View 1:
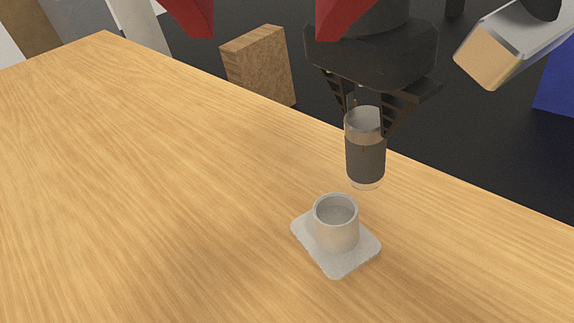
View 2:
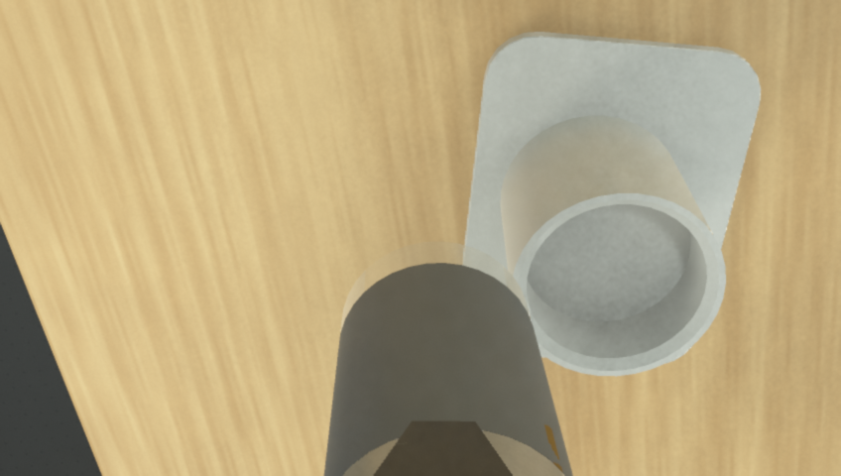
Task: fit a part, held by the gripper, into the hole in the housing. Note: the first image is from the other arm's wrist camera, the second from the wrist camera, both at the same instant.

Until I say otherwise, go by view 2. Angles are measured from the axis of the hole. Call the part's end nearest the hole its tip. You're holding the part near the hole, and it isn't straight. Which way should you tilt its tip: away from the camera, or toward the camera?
toward
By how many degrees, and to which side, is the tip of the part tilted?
3.3° to the left
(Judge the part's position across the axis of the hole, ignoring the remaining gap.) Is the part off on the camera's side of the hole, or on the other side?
the camera's side
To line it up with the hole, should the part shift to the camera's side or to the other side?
the other side
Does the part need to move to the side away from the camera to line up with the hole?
Yes
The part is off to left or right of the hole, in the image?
Left
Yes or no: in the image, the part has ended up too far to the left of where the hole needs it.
Yes
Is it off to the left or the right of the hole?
left
